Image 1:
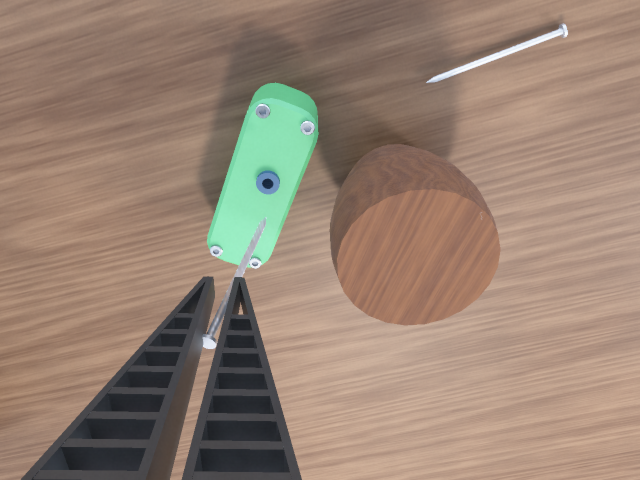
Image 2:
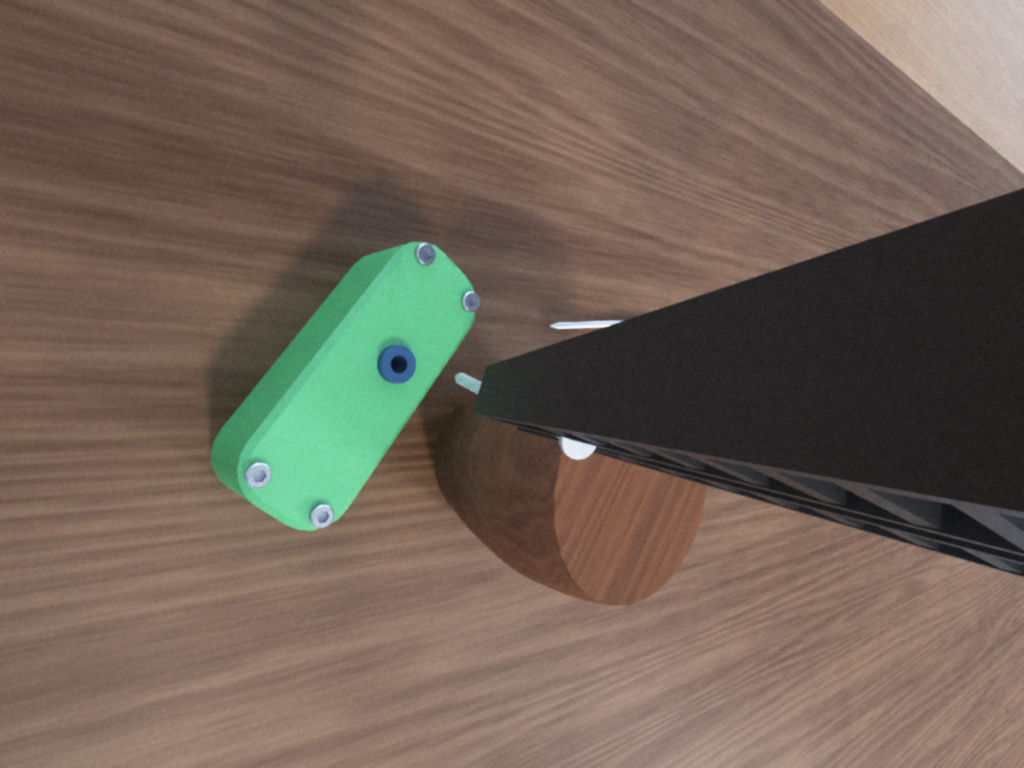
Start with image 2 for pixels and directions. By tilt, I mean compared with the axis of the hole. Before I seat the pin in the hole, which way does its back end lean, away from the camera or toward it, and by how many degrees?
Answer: Toward the camera, by 15.6 degrees.
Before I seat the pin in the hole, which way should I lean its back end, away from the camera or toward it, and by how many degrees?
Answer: Away from the camera, by 15.6 degrees.
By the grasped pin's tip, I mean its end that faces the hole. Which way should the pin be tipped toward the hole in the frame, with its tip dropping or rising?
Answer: dropping
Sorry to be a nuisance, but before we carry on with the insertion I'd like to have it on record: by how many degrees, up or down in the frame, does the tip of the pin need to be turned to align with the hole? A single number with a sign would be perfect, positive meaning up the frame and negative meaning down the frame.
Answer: -7.4°
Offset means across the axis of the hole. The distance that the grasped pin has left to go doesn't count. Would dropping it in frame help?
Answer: No
